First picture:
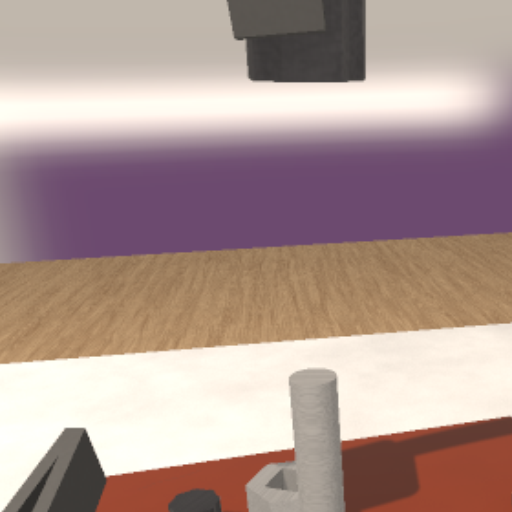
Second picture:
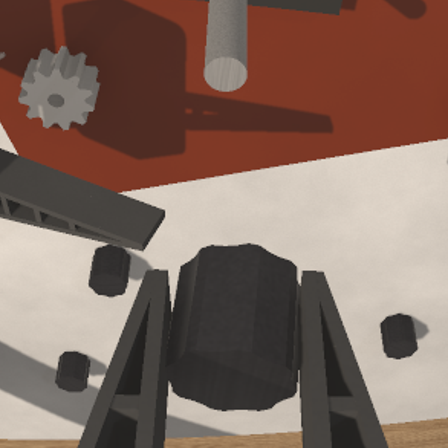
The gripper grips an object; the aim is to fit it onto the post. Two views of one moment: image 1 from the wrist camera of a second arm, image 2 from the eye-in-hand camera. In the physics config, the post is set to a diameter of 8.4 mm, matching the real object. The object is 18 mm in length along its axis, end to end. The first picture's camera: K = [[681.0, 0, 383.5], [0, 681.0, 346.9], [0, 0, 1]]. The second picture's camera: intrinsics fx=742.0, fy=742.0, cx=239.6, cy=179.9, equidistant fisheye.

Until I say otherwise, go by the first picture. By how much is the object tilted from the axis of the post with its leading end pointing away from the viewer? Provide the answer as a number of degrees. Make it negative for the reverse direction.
+5
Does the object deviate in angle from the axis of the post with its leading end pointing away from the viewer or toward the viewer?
Away
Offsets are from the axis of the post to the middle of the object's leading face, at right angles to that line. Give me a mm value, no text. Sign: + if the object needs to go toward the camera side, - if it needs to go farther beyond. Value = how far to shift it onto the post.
2.9
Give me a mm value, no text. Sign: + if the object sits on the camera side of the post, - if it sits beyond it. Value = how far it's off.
-2.9
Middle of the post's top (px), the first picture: (312, 376)
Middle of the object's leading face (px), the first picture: (306, 80)
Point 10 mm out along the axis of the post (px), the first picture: (309, 322)
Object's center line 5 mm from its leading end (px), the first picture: (305, 45)
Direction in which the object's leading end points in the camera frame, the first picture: [-0.01, 0.92, 0.40]
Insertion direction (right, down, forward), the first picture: [0.03, 0.95, 0.33]
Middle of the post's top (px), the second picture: (225, 74)
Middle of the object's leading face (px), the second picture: (240, 279)
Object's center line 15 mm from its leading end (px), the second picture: (231, 366)
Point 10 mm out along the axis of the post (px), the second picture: (224, 106)
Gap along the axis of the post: 48.7 mm
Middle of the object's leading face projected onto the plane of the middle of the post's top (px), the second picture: (241, 82)
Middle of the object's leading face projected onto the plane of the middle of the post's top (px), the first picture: (325, 369)
